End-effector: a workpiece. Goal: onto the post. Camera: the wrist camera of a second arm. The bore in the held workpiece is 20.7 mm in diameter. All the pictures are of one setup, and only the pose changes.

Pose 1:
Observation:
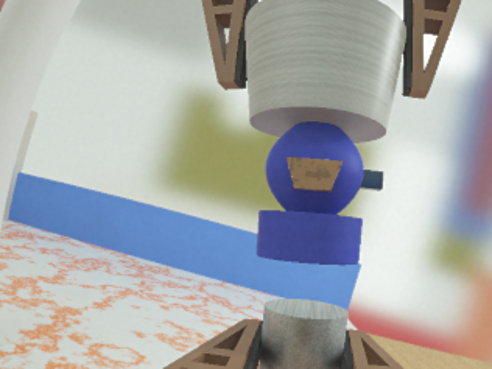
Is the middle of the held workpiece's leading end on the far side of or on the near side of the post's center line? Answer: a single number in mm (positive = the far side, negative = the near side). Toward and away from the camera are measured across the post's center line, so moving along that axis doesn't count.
2
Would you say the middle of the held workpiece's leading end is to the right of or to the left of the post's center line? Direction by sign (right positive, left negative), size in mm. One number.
-1
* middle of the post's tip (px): x=306, y=308

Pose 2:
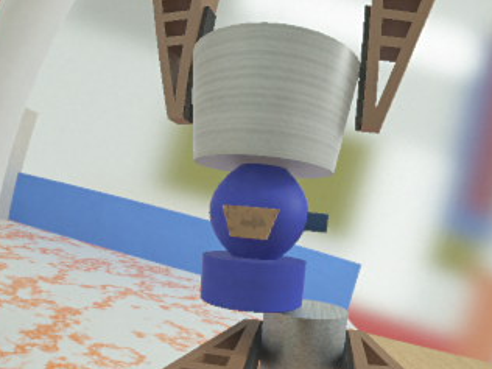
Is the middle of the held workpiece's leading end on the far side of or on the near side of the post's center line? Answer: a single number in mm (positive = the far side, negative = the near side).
1
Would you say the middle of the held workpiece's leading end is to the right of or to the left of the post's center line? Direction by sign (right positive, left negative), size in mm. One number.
-13
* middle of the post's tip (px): x=306, y=308

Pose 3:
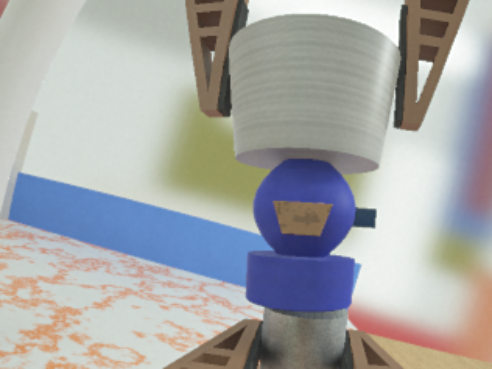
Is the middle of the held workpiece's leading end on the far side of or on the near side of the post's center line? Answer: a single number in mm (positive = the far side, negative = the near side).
-2
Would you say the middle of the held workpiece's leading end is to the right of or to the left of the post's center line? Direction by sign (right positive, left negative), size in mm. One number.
-2
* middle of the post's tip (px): x=306, y=308

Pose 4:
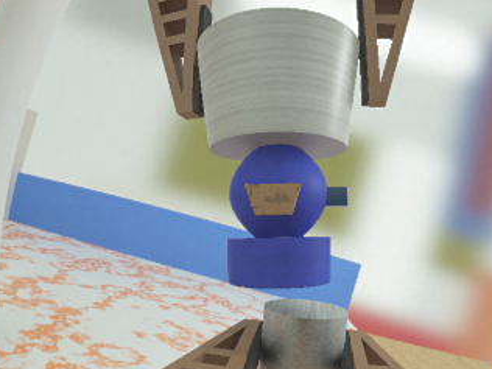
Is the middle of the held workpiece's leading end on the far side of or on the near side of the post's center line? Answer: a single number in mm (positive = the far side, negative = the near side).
1
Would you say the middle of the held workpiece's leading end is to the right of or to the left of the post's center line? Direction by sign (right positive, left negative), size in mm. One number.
-7
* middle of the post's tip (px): x=306, y=308

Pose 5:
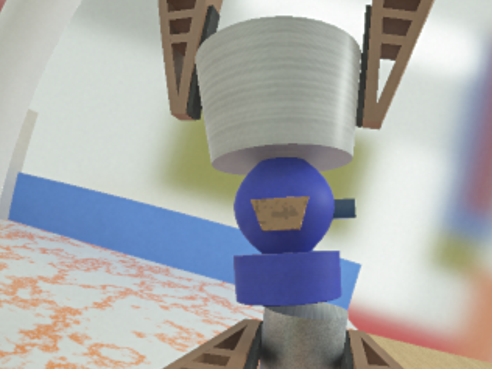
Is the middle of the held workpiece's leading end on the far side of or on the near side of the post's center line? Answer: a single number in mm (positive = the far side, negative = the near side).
-2
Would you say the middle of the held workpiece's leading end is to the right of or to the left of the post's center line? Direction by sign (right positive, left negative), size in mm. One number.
-4
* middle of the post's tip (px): x=306, y=308
